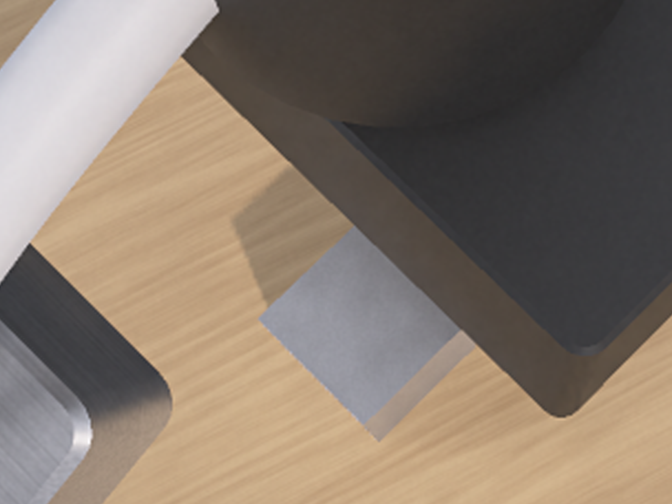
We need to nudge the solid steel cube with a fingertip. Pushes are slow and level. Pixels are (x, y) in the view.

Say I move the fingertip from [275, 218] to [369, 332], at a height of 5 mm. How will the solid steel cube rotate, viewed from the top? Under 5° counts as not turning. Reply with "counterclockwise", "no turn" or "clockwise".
no turn
